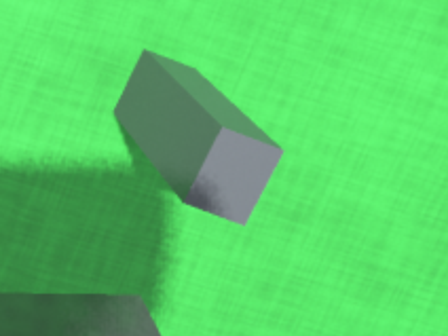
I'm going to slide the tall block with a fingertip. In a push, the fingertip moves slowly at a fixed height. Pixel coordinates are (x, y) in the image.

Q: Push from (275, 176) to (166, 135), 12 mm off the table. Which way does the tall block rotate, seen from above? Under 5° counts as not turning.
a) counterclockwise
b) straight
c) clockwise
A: c
